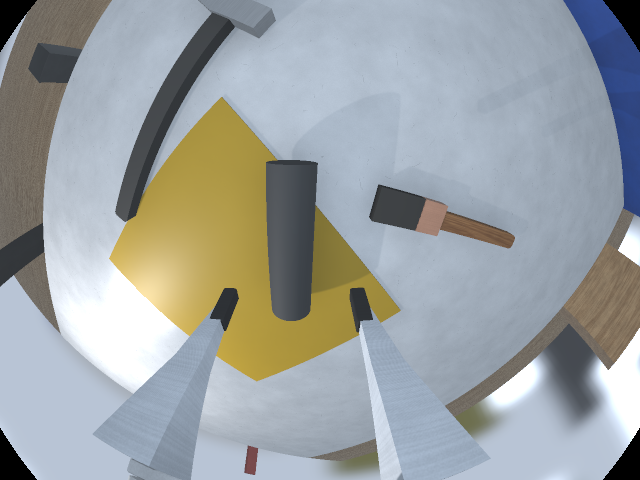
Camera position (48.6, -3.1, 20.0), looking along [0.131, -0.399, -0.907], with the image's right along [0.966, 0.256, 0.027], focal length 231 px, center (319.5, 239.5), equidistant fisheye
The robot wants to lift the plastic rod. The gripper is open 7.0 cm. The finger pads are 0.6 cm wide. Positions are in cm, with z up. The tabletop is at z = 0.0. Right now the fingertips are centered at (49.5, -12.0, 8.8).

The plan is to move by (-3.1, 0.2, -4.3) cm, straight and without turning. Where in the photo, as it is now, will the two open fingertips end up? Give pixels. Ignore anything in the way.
(217, 249) and (304, 248)

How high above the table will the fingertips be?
4.5 cm

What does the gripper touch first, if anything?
Nothing

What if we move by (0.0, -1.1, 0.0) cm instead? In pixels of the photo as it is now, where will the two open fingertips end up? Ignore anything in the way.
(237, 305) and (344, 306)

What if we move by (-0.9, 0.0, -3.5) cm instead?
(239, 262) and (332, 261)

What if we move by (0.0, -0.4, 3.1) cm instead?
(223, 332) and (354, 334)

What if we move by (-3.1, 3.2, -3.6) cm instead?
(216, 217) and (313, 214)
